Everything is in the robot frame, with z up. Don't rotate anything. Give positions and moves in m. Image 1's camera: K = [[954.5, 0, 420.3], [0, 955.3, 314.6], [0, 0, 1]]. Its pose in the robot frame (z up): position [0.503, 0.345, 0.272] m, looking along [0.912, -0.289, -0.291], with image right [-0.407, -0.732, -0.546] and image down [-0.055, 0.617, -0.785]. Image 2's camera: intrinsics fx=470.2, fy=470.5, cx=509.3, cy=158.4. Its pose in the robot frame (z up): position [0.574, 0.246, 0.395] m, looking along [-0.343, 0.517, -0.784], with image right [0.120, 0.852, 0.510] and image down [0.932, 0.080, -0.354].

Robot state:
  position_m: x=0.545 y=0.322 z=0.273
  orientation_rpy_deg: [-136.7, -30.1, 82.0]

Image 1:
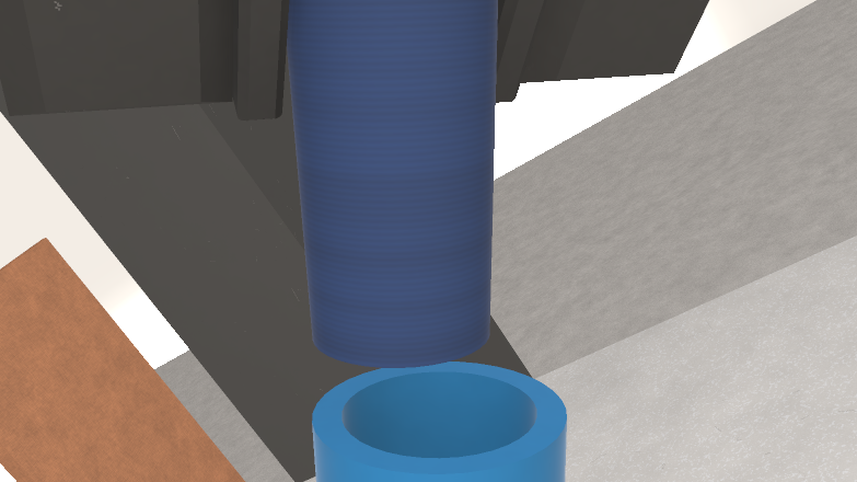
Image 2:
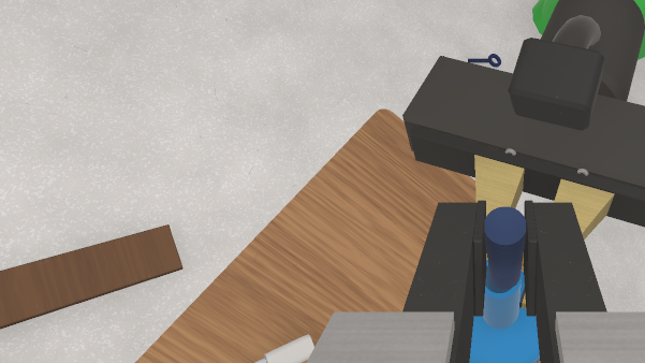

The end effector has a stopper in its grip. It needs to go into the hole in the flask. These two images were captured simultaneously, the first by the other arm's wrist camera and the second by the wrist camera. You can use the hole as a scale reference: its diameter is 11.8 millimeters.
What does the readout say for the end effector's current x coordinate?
0.545 m
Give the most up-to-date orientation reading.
[-136.7, -30.1, 82.0]
